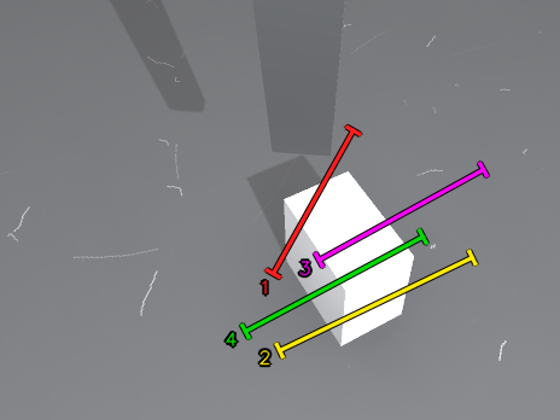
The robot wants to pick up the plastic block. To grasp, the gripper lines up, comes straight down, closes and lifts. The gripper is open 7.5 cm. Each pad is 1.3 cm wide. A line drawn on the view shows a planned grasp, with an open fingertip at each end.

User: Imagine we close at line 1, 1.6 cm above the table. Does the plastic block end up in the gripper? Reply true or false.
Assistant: false
